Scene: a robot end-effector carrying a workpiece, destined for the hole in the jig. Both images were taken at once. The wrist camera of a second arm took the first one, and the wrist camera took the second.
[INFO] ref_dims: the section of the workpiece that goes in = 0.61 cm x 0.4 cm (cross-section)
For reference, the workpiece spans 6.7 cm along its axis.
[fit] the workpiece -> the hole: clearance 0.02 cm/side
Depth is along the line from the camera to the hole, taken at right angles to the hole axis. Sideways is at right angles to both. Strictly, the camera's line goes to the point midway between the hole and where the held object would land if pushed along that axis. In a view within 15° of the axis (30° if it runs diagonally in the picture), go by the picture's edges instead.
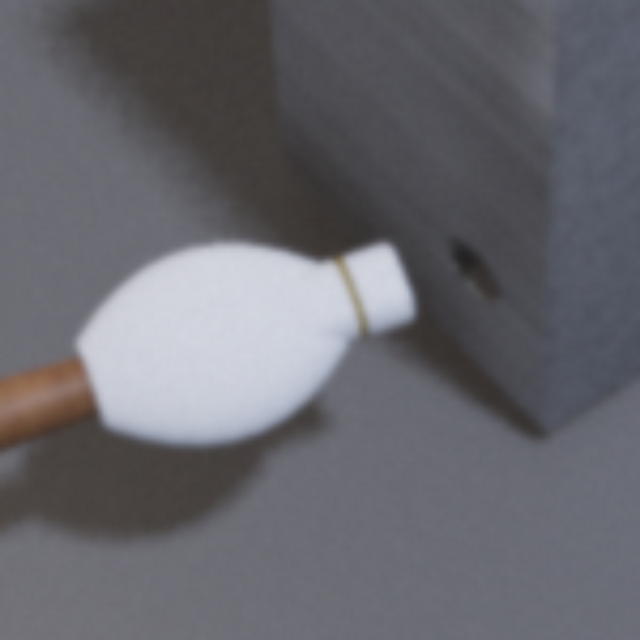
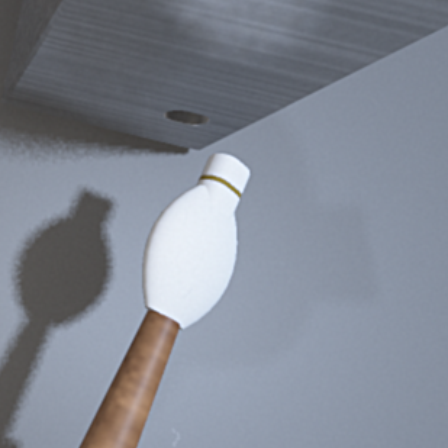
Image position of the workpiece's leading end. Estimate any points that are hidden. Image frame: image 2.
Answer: (229,164)
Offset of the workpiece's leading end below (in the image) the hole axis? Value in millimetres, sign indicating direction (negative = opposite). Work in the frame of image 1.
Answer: -2.2
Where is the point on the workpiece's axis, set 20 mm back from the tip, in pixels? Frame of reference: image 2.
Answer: (173,294)
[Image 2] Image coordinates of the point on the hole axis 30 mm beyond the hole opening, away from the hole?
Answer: (159,310)
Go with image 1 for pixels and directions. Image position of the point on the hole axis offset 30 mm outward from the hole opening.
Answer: (151,469)
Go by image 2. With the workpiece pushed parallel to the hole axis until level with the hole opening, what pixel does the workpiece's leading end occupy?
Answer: (236,102)
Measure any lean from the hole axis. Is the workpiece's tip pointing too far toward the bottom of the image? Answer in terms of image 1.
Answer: Yes
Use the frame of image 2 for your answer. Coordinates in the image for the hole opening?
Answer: (186,117)
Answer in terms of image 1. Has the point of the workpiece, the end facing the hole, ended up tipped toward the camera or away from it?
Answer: Toward the camera
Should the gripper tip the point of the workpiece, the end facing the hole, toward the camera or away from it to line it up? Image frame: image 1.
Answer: Away from it
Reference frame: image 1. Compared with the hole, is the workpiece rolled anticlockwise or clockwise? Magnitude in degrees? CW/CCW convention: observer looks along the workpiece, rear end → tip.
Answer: 22° clockwise
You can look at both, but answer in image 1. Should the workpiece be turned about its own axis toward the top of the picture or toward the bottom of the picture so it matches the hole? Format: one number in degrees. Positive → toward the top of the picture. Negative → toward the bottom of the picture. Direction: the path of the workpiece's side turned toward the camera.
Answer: 22
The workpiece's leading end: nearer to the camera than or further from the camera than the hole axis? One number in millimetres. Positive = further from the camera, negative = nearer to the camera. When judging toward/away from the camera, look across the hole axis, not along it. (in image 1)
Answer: -8.5
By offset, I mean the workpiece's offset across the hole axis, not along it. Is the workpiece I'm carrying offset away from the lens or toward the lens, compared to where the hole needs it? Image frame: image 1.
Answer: It's offset toward the lens.
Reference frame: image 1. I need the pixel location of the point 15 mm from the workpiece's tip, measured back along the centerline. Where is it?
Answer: (204,347)
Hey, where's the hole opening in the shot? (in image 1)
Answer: (474,271)
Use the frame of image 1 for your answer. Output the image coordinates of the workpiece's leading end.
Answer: (398,282)
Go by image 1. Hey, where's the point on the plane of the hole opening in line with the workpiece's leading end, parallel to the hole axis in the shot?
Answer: (498,222)
